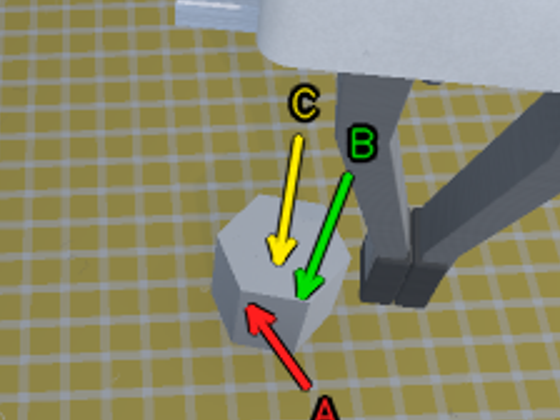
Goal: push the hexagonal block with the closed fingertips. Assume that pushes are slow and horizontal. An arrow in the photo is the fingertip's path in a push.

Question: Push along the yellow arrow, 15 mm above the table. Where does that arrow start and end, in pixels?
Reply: From (298, 138) to (278, 260)

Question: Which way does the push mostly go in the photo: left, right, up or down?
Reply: down

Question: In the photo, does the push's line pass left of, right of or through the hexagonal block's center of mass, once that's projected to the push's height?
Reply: Through it

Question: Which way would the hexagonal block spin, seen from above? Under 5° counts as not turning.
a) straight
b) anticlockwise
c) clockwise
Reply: a
